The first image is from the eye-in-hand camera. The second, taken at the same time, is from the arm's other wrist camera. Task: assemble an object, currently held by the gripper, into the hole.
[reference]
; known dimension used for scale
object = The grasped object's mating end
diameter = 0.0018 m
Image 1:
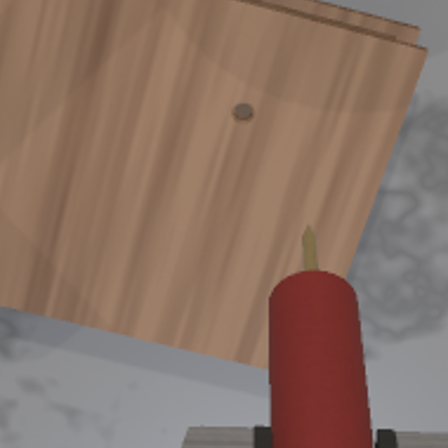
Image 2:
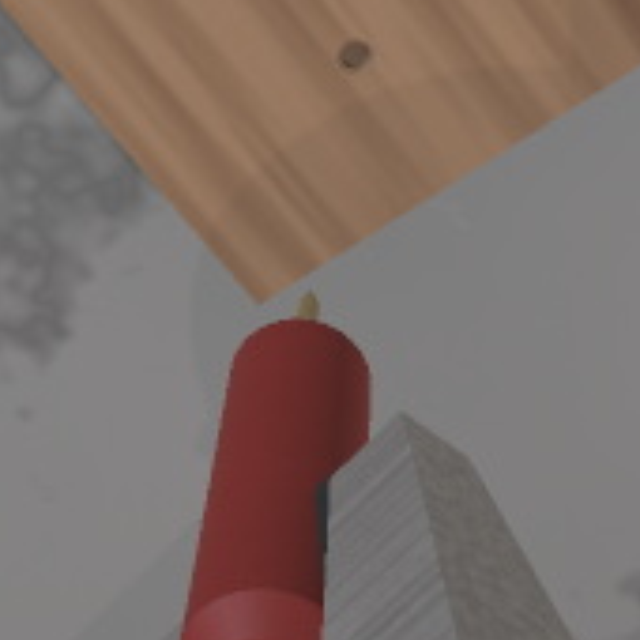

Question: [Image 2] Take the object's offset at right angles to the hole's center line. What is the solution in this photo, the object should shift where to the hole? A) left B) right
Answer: B

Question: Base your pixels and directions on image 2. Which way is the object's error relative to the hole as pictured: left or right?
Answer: Left

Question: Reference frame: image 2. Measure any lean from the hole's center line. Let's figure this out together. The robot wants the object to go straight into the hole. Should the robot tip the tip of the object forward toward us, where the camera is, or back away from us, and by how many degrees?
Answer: Forward toward us, 6 degrees.

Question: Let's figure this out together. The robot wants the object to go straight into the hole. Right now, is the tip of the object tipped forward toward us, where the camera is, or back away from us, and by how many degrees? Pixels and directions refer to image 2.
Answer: Back away from us, 6 degrees.

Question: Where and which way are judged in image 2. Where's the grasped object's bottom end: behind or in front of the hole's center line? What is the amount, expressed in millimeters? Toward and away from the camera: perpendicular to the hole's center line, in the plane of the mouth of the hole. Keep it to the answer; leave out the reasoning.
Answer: behind, 4.8 mm

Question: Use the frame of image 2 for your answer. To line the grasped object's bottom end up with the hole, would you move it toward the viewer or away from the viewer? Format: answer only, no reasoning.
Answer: toward
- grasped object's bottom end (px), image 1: (308, 225)
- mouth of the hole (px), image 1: (243, 113)
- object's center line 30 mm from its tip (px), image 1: (318, 390)
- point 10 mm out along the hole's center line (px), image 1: (242, 139)
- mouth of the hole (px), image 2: (356, 57)
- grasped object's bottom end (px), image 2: (310, 290)
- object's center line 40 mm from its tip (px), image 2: (279, 565)
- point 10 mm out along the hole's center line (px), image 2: (365, 102)
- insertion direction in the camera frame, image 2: [0.03, -0.43, 0.90]
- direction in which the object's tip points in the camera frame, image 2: [0.15, -0.34, 0.93]
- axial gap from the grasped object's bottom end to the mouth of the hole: 33.6 mm
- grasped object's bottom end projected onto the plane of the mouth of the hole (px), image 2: (288, 112)
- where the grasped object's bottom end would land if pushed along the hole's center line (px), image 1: (299, 121)
